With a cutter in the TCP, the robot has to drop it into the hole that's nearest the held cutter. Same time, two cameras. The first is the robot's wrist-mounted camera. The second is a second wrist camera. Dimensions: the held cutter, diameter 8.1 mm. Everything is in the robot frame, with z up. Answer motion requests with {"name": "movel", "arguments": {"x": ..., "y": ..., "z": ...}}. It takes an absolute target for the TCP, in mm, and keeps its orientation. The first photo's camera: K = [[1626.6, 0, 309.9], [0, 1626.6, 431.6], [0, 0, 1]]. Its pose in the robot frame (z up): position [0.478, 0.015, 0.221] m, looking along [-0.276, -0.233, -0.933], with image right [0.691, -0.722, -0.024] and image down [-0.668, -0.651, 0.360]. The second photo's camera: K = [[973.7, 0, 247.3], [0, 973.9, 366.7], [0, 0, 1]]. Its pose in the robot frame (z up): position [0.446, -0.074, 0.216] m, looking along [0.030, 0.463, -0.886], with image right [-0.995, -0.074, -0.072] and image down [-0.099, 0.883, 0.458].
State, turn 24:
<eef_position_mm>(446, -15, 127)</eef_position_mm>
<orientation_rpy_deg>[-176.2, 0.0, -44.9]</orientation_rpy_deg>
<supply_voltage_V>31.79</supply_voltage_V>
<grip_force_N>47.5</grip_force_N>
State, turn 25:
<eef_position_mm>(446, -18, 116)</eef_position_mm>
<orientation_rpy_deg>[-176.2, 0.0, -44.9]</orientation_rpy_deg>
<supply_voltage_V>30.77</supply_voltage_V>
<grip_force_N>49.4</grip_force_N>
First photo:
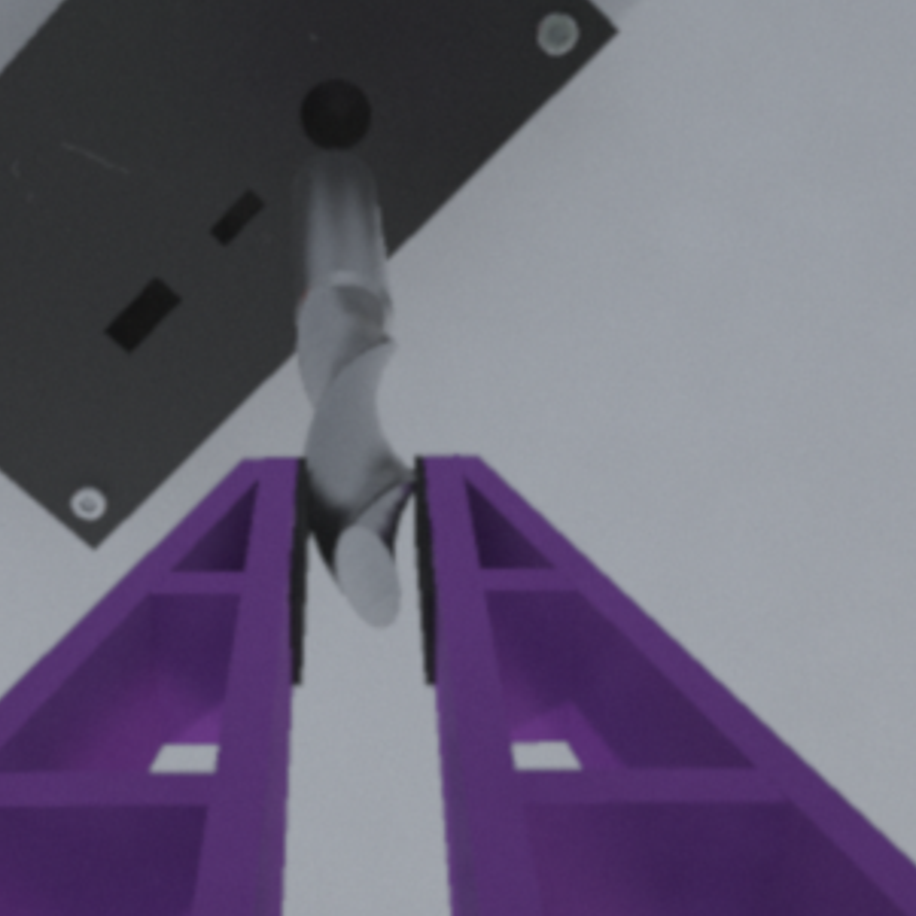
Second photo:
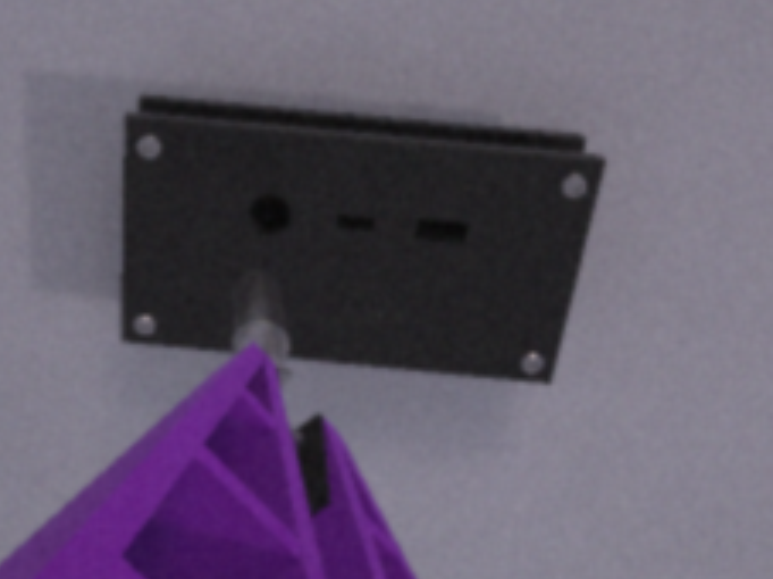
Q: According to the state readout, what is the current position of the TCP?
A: (446, -18, 116)
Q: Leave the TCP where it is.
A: {"name": "movel", "arguments": {"x": 446, "y": -18, "z": 116}}
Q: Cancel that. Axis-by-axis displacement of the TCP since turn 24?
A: (0, -3, -11)
